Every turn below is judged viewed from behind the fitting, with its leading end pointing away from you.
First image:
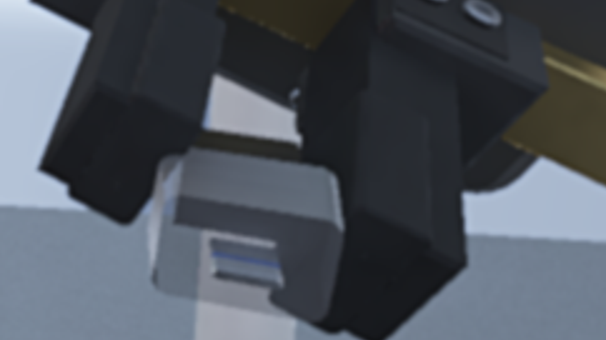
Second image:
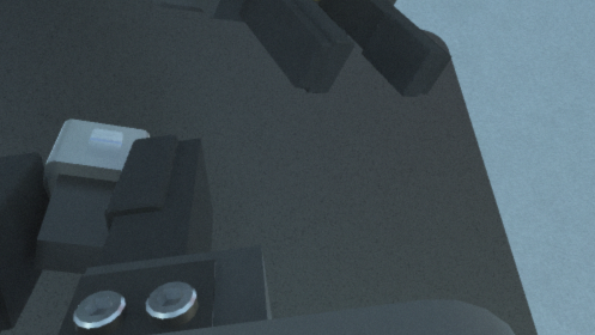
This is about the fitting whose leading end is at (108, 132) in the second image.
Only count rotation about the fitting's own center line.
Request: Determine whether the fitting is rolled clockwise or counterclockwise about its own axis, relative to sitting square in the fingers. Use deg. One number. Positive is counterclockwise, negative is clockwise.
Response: -21
